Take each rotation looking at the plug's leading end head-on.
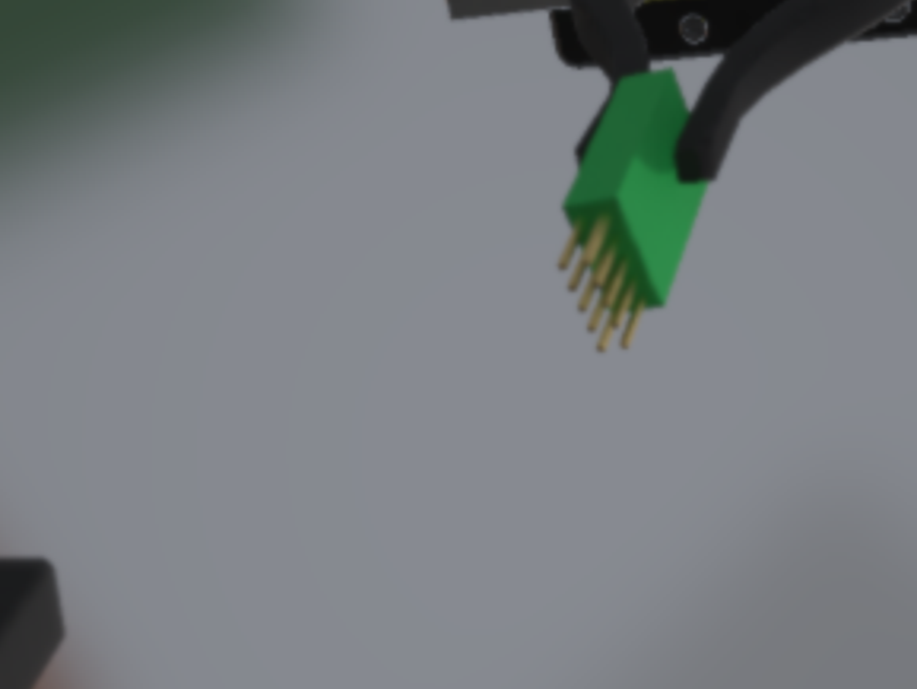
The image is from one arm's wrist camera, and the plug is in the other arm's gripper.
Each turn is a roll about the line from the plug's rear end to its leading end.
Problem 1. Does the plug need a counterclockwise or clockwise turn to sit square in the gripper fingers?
Clockwise

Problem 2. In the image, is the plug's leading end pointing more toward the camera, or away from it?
Toward
